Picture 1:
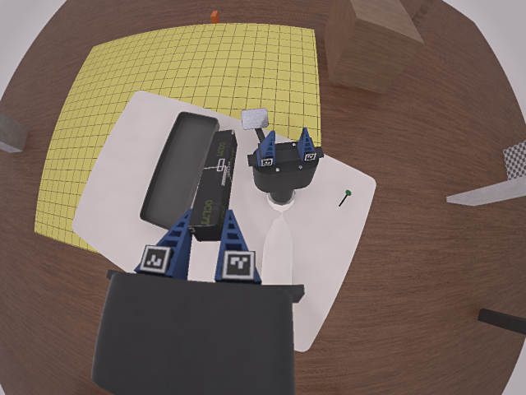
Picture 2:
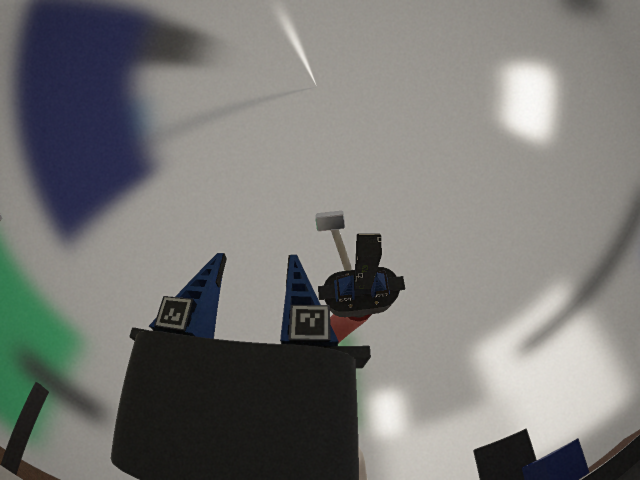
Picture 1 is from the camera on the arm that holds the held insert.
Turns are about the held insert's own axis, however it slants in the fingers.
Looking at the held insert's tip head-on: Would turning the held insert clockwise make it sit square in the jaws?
no
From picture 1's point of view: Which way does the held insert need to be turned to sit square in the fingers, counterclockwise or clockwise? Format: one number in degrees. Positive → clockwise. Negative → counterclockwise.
8
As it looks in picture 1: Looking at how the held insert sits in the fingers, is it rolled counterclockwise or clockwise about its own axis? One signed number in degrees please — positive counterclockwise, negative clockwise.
8
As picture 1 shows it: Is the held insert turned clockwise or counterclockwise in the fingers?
counterclockwise
